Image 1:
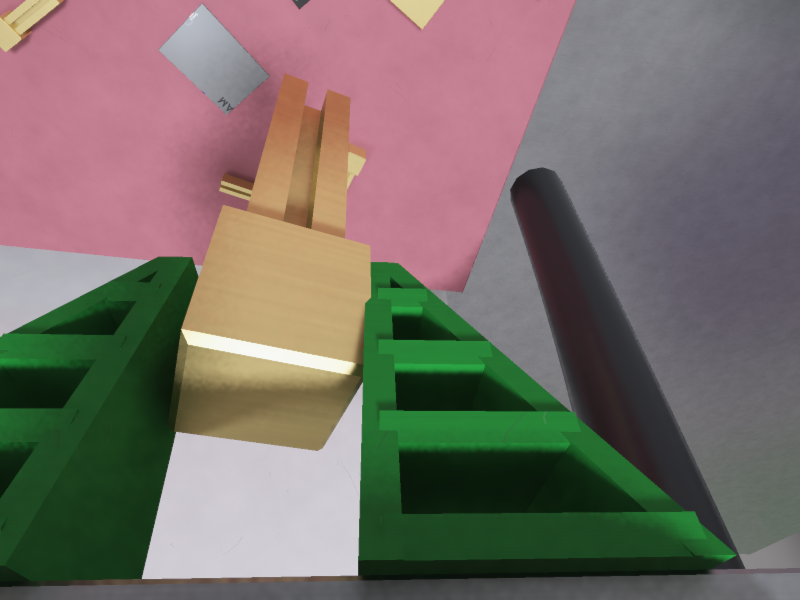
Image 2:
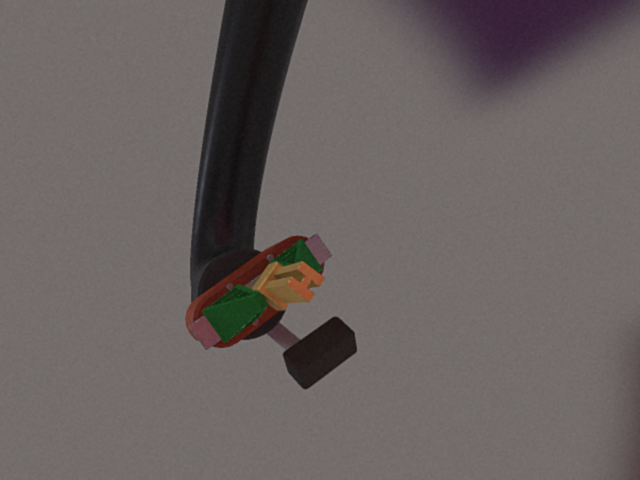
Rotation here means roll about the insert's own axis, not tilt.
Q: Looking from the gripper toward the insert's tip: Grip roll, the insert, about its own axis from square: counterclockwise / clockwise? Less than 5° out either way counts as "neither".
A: clockwise

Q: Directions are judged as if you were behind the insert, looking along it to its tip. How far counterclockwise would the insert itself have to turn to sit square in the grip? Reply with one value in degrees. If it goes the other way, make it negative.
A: +19

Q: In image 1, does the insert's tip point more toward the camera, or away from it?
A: away

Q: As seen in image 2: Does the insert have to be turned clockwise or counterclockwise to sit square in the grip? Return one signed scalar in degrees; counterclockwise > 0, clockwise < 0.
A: -19
